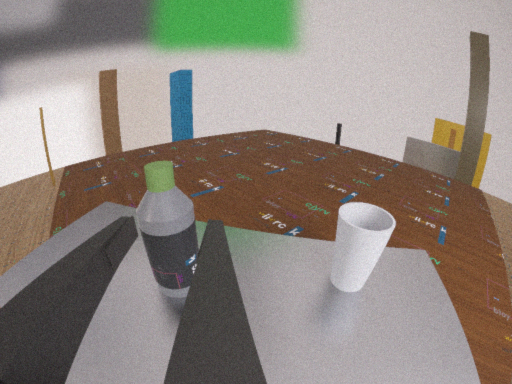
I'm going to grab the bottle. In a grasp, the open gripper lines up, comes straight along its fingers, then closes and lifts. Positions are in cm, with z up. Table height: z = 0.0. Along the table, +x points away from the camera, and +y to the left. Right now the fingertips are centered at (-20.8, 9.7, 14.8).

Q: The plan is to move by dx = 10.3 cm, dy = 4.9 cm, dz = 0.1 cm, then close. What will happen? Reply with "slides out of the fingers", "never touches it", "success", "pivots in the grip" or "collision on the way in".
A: success
